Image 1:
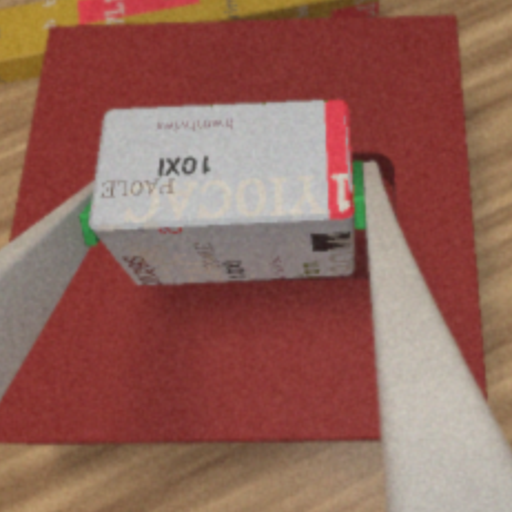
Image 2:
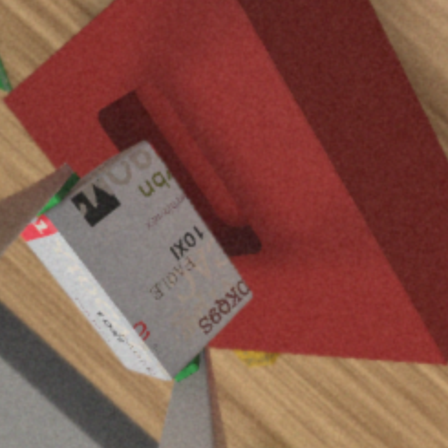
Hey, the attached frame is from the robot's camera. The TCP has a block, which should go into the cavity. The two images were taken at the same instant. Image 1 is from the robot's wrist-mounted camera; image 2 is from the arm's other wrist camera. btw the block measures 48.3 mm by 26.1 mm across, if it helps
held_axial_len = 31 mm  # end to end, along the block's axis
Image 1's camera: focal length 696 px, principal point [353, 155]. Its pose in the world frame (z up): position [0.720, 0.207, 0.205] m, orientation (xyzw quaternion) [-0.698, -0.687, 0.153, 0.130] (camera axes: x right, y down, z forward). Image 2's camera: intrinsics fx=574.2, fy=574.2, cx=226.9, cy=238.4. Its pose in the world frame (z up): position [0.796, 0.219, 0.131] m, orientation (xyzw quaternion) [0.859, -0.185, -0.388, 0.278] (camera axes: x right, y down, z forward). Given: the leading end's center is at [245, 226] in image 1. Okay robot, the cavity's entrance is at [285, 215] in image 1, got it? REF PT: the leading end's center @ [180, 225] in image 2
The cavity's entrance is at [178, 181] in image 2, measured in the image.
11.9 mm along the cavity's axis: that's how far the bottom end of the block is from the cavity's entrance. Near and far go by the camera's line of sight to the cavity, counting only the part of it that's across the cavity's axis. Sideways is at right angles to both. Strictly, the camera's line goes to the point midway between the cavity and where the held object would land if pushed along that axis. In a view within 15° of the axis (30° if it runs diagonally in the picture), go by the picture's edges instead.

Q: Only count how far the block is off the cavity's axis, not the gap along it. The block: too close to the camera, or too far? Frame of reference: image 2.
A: Too close
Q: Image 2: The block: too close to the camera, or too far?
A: Too close
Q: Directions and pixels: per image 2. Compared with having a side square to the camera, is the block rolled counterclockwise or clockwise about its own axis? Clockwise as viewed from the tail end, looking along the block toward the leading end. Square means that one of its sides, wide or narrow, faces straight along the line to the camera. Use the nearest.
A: Clockwise
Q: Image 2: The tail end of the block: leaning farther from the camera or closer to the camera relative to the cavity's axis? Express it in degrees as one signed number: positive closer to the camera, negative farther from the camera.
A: -6
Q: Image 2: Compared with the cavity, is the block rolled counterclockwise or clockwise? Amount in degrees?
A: 3 degrees counterclockwise
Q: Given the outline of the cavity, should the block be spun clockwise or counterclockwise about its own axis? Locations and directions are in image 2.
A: Clockwise
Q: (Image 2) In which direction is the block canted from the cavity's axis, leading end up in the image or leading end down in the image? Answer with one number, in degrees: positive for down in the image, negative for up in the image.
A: +4
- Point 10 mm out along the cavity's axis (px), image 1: [280, 201]
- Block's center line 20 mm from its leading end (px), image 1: [232, 186]
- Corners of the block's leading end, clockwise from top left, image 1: [148, 183], [345, 174], [350, 272], [138, 283]
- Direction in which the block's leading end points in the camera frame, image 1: [0.00, 0.49, 0.87]
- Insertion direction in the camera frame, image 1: [0.03, 0.39, 0.92]
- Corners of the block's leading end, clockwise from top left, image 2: [111, 160], [149, 141], [253, 293], [205, 293]
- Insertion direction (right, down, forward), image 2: [0.56, -0.62, 0.54]
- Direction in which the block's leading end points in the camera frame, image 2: [0.65, -0.60, 0.47]
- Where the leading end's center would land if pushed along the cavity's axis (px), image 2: [206, 199]
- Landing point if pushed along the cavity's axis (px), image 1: [254, 241]
